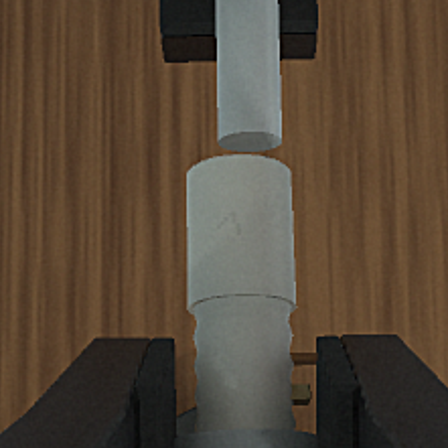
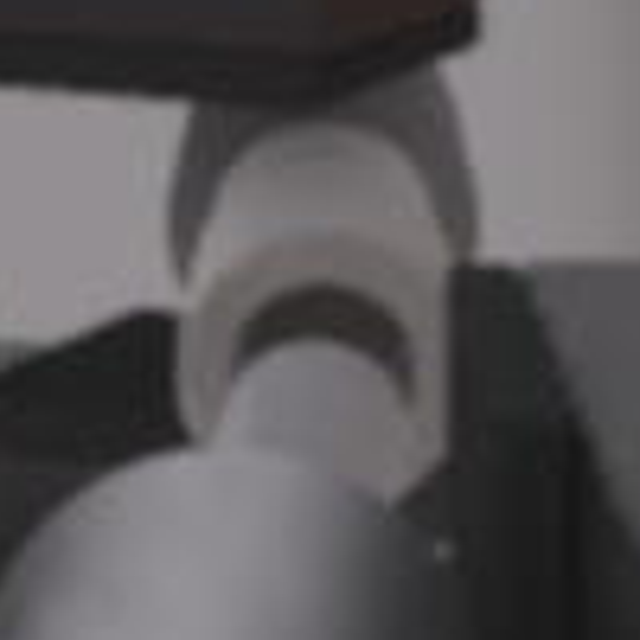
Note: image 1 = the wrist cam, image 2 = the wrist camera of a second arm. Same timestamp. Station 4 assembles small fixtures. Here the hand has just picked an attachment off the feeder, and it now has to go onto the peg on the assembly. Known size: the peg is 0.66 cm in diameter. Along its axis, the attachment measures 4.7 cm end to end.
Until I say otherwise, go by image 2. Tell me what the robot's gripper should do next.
Tilt the attachment's tail end 4° right, pivoting on its leading end. Shift the attachment 1.2 mm farther from the camera. Then push it straight on.
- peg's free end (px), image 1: (250, 142)
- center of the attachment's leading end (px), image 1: (238, 173)
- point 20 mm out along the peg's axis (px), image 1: (254, 333)
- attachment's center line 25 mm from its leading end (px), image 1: (245, 415)
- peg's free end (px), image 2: (316, 431)
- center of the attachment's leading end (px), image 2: (323, 374)
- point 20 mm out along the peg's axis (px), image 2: (355, 302)
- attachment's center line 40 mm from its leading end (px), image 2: (322, 170)
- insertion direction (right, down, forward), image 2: [-0.13, 0.15, -0.98]
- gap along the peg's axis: 3.3 mm
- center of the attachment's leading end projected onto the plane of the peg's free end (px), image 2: (315, 398)
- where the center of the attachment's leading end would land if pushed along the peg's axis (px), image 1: (237, 142)

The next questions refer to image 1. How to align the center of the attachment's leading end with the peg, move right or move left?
right

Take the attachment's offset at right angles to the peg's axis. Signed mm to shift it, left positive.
-1.2 mm
